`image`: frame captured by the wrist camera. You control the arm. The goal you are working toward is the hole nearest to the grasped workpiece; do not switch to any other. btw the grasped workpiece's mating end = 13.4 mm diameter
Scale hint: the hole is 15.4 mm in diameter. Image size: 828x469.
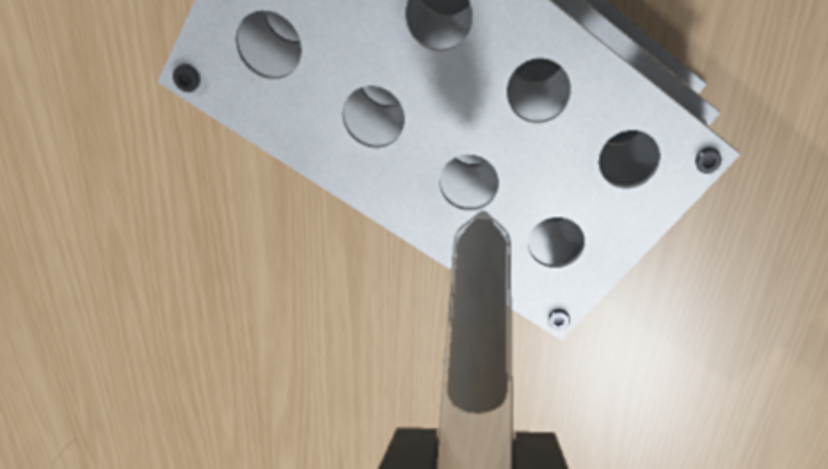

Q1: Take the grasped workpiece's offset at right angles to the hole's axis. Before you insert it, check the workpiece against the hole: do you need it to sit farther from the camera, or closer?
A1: Farther

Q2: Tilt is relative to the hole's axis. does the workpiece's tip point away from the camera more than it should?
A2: no

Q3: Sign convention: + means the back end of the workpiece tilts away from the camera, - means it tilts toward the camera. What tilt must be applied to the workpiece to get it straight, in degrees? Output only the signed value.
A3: -4

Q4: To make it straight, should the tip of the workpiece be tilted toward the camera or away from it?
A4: The tip should be tilted 4° away from the camera.

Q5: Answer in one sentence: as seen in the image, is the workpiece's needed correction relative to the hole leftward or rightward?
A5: Its needed correction is leftward.

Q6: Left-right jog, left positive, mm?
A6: 4.1 mm

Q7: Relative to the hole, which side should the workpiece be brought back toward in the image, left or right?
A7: Left
